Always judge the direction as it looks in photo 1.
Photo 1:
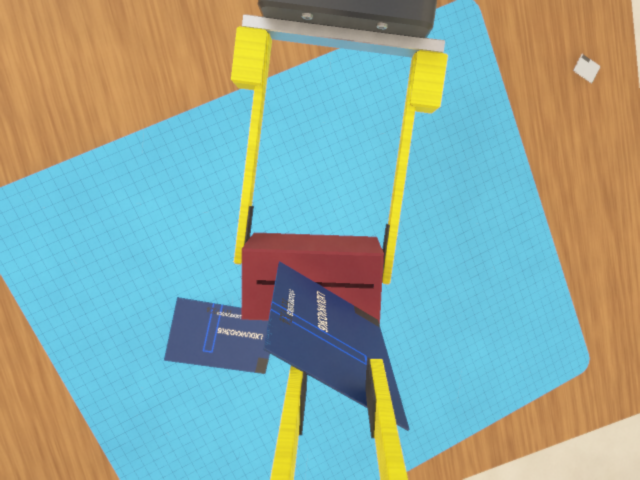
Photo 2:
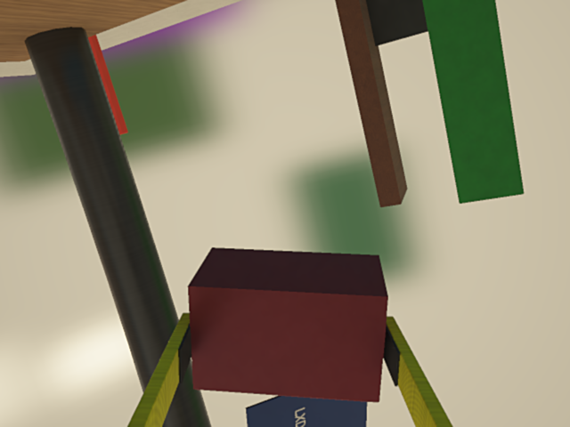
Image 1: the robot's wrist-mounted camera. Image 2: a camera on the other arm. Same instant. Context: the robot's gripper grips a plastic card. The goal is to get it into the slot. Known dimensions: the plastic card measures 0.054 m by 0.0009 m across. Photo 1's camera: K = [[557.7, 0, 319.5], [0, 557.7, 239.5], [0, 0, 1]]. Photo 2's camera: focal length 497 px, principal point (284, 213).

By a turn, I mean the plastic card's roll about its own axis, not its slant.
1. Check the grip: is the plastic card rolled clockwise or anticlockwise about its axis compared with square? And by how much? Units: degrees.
clockwise, 30.9°

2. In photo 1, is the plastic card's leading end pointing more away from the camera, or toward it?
away

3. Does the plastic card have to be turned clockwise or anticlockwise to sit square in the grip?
anticlockwise
